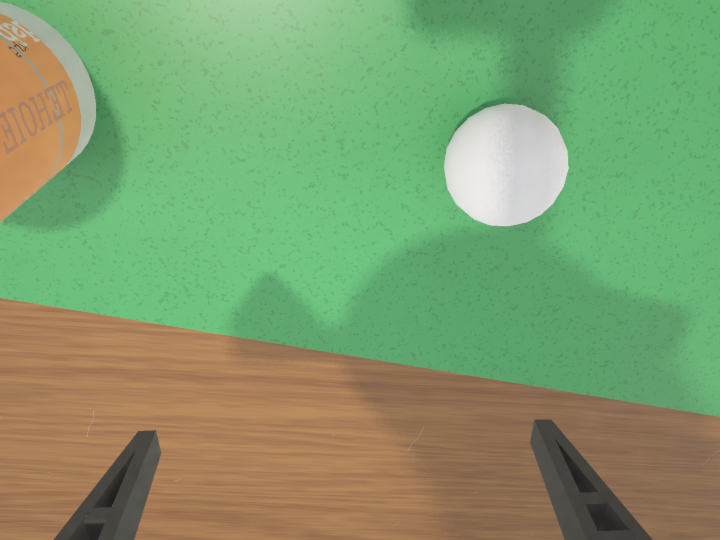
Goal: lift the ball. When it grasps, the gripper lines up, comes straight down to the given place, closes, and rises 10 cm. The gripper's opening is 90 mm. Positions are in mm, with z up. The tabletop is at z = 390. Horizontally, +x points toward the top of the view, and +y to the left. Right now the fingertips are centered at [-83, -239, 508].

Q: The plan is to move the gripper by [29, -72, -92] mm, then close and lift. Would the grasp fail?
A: No
